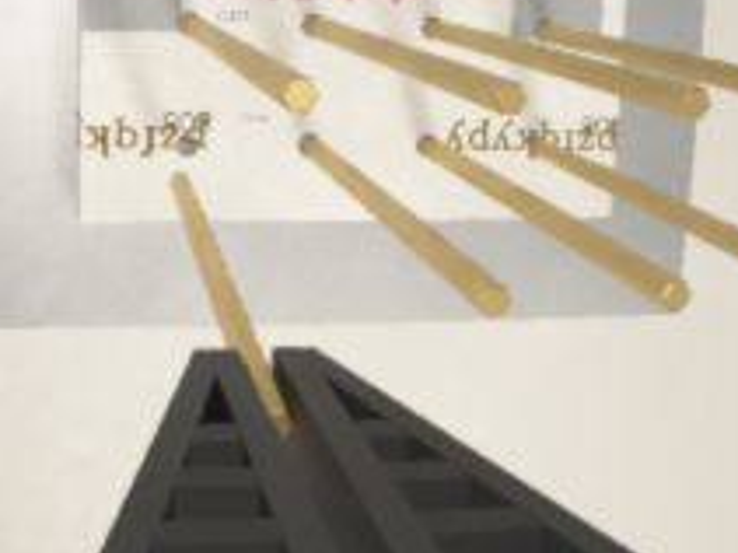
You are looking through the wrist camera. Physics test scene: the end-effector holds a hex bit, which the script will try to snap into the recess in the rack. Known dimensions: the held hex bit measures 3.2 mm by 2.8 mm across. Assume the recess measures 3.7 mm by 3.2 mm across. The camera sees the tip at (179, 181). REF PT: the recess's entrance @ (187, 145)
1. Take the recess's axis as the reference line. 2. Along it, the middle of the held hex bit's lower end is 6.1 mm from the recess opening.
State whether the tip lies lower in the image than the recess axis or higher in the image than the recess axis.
lower
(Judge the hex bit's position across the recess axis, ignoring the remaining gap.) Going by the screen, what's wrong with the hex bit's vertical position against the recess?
It's low
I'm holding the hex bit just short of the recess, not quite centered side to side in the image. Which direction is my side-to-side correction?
Rightward.
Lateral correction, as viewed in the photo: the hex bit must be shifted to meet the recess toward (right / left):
Right
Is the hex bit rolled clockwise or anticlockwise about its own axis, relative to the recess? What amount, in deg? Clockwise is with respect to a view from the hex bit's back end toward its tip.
Unclear from this view: probably between 29° clockwise and 9° anticlockwise. I'd look again from closer, or from another side.
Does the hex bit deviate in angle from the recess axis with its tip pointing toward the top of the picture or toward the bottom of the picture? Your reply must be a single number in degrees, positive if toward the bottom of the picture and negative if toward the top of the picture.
-2
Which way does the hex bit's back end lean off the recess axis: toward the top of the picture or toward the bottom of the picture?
down
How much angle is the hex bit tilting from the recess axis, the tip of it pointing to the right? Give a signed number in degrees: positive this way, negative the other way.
1
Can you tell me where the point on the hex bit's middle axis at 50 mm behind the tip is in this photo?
(223, 293)
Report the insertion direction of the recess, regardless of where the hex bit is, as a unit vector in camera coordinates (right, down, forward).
[-0.05, -0.22, 0.97]
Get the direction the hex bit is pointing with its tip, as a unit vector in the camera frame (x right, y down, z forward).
[-0.03, -0.25, 0.97]
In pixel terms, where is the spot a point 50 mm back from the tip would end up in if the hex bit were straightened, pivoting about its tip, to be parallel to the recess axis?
(230, 278)
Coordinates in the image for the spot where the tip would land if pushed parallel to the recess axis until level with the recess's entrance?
(175, 173)
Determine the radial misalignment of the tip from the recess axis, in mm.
4.5 mm
